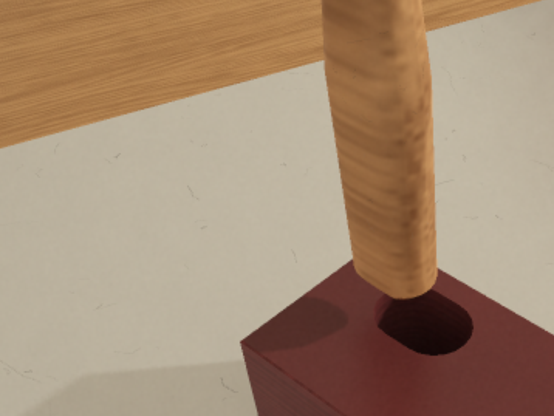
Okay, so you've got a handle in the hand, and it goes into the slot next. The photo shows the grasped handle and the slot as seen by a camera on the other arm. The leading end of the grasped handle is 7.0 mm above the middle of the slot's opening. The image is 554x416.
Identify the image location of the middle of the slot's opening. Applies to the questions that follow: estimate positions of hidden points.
(422, 319)

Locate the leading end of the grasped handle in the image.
(396, 282)

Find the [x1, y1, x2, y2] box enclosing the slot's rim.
[373, 285, 472, 355]

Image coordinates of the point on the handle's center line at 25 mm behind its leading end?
(387, 182)

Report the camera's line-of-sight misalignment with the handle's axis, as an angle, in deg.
42

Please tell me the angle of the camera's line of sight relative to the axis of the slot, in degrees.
44

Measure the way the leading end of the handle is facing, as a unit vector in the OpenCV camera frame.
[0.02, 0.60, 0.80]

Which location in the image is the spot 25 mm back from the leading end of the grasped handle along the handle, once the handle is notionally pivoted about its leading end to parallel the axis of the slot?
(393, 174)

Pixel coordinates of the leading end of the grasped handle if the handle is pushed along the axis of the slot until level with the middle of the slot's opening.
(397, 307)

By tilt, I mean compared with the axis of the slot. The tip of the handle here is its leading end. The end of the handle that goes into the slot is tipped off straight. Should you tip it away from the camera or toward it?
toward

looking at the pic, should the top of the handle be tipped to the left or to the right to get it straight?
right

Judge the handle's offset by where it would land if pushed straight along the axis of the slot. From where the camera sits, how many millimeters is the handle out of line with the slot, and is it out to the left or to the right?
5.1 mm, to the left

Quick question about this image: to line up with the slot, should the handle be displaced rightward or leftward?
It should be displaced rightward.

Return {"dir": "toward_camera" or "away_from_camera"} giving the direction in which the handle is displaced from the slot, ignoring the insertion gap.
{"dir": "away_from_camera"}
